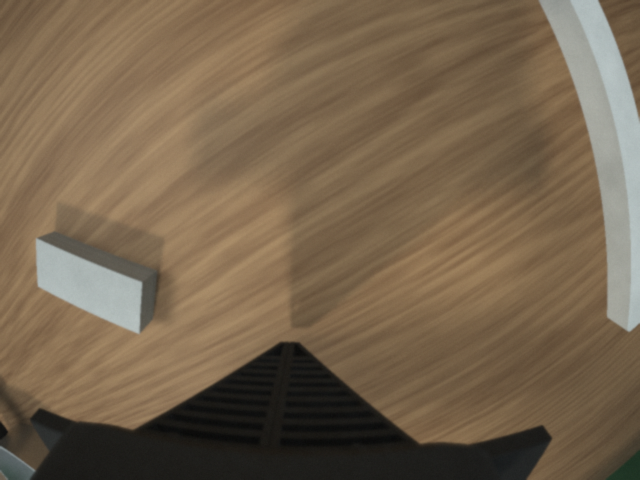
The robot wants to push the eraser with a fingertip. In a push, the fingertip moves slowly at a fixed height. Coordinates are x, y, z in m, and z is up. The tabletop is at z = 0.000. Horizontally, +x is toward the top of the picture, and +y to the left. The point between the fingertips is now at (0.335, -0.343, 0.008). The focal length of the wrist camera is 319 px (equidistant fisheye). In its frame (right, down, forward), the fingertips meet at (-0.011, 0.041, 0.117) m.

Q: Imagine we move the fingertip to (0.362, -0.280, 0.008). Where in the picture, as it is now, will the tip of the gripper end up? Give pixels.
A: (129, 279)

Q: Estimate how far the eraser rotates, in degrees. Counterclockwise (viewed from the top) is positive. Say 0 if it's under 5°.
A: 10
